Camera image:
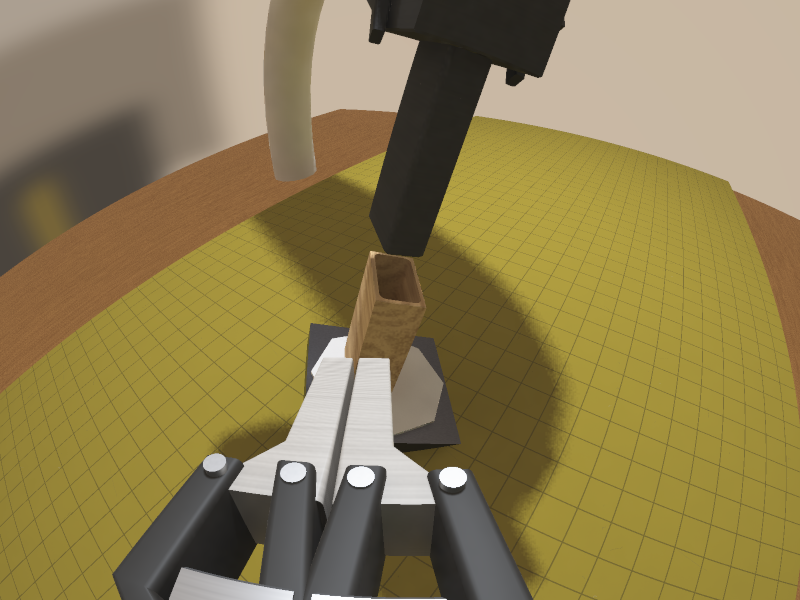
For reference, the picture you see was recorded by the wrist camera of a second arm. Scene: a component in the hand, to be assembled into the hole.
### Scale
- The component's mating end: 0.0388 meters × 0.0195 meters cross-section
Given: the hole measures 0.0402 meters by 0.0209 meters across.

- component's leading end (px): [393, 235]
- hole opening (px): [396, 276]
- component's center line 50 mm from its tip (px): [423, 140]
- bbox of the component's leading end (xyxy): [370, 217, 420, 257]
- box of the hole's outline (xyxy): [374, 253, 421, 304]
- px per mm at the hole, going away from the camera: 1.0
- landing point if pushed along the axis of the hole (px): [383, 269]

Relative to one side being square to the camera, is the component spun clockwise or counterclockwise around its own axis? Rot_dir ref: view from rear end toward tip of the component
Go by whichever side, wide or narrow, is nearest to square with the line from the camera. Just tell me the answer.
counterclockwise

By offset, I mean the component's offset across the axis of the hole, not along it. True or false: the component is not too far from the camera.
False

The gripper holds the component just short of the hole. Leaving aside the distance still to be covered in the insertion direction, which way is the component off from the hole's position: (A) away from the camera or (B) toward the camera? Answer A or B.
A

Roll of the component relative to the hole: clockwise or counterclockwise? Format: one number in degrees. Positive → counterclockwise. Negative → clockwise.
9

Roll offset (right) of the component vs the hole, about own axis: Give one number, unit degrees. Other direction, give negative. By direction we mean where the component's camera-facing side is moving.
9

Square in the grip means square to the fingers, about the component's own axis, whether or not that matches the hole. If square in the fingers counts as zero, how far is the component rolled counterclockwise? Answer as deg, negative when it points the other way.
9
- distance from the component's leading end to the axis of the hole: 0.0080 m
